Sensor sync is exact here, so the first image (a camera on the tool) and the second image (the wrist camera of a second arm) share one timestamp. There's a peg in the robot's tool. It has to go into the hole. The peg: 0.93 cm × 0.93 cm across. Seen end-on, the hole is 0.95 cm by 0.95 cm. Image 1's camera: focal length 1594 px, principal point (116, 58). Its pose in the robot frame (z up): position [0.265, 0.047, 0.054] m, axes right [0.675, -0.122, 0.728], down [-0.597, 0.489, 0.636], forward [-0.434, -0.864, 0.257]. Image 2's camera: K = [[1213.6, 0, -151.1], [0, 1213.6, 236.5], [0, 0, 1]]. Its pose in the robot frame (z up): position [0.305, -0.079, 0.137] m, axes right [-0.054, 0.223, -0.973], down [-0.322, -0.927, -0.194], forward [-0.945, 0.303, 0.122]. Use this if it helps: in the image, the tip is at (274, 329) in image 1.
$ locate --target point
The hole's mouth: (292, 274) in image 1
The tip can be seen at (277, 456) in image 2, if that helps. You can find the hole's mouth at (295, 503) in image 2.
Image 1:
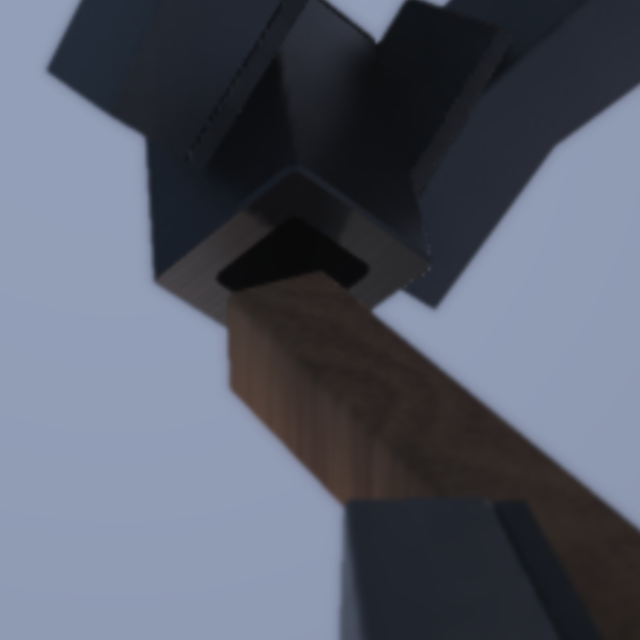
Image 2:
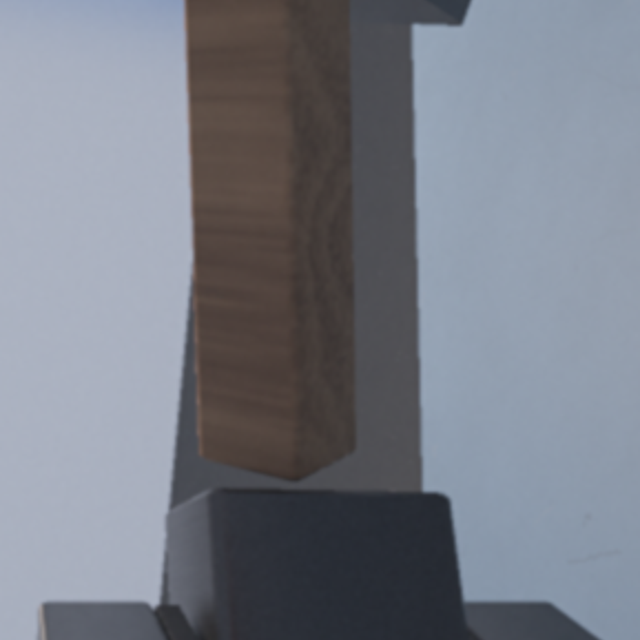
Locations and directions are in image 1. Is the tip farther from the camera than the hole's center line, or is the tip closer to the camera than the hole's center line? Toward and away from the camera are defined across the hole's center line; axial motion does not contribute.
Farther
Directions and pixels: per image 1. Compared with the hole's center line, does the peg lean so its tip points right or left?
Left
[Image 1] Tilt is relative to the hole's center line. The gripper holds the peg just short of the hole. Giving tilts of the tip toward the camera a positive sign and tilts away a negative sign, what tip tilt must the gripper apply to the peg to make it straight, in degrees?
+15°
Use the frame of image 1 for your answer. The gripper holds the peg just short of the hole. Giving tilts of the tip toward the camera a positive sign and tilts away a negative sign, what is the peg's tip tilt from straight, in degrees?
-15°
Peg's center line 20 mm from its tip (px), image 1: (408, 451)
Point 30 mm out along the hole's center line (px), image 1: (341, 582)
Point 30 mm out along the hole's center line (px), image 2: (263, 152)
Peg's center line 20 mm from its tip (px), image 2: (271, 217)
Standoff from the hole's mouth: 0.41 cm
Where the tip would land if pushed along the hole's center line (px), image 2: (281, 507)
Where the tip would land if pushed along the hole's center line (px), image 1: (270, 293)
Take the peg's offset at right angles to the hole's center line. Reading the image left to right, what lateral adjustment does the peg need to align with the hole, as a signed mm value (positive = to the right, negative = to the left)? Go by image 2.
+1.1 mm
